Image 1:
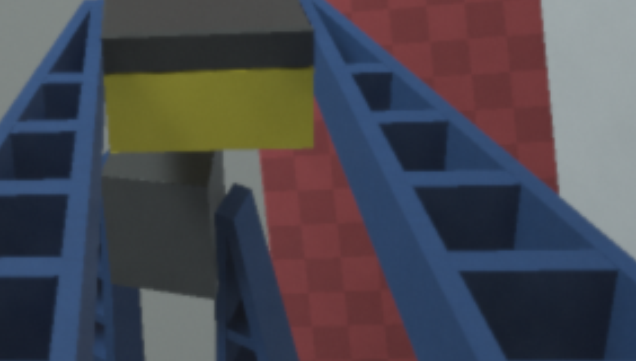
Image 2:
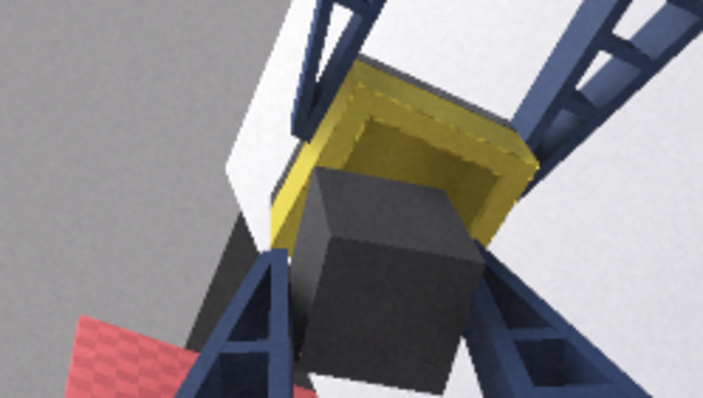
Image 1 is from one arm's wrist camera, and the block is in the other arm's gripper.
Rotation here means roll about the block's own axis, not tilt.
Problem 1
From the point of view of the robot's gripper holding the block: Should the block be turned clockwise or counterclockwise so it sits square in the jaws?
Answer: counterclockwise

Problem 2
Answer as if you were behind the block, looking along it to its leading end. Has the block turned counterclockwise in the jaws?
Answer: no
